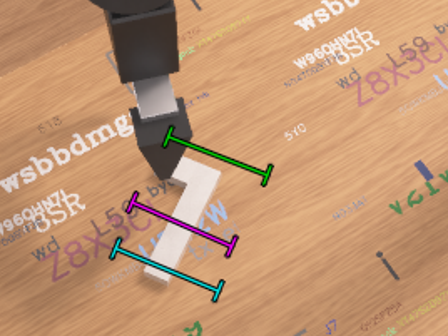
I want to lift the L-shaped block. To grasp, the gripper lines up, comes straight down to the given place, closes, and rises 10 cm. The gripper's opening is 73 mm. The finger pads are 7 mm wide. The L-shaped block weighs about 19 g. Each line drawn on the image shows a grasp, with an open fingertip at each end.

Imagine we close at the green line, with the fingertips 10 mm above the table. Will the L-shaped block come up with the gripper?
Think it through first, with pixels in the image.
Open fingertips: [168, 136] and [267, 175]
Way in: clear.
Between the pads: nothing. They close 6 mm to the side of it.
Answer: No.
